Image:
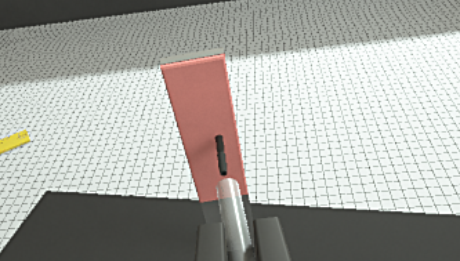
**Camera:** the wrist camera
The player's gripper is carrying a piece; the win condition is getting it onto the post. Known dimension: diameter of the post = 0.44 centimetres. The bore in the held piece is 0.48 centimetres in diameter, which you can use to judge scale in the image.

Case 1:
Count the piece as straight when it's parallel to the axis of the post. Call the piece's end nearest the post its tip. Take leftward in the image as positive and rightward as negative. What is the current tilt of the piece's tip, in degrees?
2°
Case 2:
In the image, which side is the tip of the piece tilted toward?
Left
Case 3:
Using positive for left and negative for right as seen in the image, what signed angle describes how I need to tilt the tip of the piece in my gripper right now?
-2°
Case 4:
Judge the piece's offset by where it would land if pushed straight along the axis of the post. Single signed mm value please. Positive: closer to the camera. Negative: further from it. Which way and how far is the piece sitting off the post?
6.6
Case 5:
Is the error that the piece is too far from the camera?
No
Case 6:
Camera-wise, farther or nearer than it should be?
Nearer
